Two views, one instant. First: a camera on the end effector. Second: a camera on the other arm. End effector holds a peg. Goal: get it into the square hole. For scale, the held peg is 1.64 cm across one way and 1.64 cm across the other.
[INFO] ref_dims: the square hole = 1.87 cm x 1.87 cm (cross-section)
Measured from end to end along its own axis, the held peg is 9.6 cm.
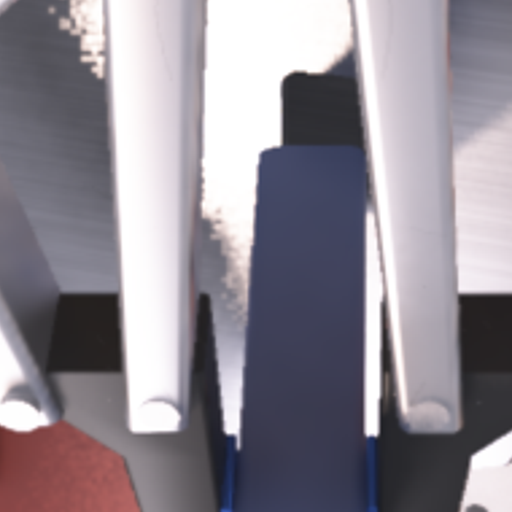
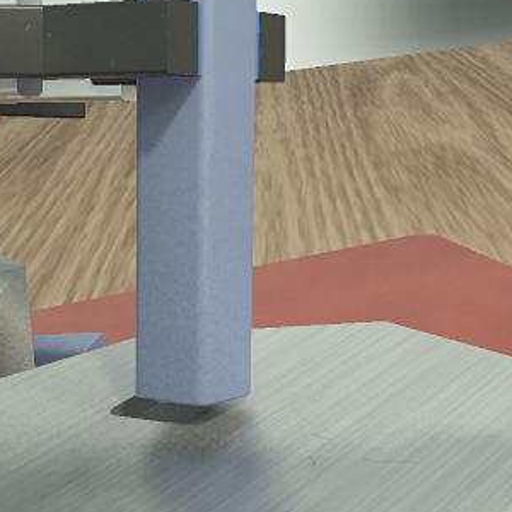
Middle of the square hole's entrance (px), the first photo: [340, 131]
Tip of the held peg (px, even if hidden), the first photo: [312, 188]
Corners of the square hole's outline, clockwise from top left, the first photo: [278, 66], [405, 85], [398, 192], [281, 174]
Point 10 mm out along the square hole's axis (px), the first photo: [325, 173]
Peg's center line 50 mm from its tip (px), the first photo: [304, 435]
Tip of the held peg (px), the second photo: [193, 395]
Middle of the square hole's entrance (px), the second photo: [170, 401]
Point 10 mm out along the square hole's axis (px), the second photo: [163, 351]
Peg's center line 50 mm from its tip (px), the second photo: [195, 120]
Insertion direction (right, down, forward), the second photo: [0.14, 0.95, 0.29]
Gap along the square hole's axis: 3.3 mm
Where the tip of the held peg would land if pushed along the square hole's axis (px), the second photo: [195, 412]
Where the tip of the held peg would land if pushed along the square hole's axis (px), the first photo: [317, 175]
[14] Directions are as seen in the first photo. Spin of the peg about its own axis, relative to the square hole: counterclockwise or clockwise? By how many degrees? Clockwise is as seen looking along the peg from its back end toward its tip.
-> Counterclockwise, 1 degree
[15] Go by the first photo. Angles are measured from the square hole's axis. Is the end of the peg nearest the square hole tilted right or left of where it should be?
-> left
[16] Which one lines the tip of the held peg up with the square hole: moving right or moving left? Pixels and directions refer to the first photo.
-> Right
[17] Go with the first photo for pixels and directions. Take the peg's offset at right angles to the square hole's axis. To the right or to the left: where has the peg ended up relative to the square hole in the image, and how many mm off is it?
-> To the left, 1.0 mm
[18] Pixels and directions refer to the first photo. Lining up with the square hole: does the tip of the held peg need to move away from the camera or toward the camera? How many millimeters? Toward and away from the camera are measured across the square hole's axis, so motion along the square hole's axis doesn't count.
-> Toward, 9.2 mm
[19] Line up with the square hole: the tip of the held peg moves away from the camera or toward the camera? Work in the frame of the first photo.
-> Toward
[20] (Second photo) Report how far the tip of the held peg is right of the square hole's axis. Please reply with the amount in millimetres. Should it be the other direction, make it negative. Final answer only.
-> 4.3
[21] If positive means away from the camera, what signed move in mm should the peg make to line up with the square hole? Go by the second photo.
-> +8.1 mm
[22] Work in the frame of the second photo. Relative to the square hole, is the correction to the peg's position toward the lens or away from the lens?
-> Away from the lens
